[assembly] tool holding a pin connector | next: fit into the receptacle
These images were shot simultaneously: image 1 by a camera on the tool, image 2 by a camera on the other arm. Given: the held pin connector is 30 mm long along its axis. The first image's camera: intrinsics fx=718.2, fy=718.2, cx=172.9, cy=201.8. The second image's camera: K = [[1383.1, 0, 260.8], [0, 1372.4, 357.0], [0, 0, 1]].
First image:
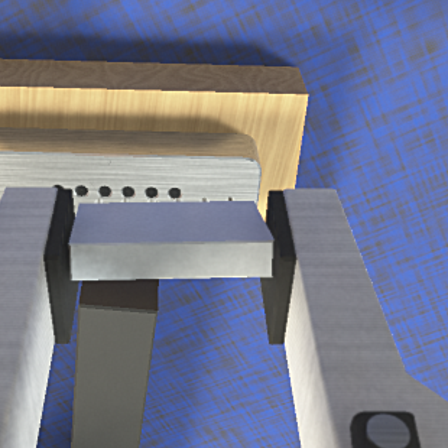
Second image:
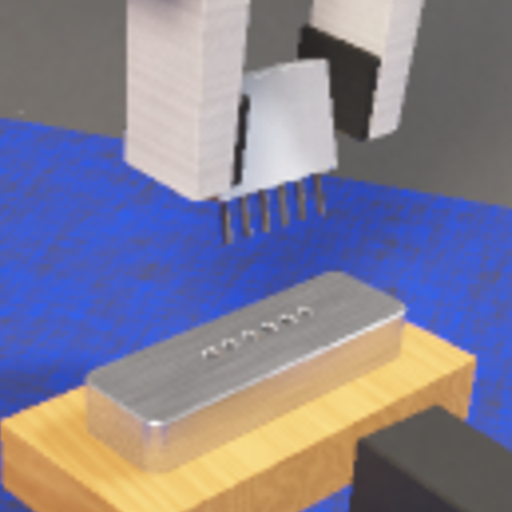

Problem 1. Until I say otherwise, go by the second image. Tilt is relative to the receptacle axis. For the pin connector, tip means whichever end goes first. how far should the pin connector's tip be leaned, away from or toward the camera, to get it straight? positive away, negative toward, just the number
+13°
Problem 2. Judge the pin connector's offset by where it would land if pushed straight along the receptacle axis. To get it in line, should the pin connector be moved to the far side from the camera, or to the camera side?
To the camera side, 13.3 mm.
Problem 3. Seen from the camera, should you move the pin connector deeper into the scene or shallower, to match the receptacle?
Shallower
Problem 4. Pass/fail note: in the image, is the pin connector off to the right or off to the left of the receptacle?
Off to the right
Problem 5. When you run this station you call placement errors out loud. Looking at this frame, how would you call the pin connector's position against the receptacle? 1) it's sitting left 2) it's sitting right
2
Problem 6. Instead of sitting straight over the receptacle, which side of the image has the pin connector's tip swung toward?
Right
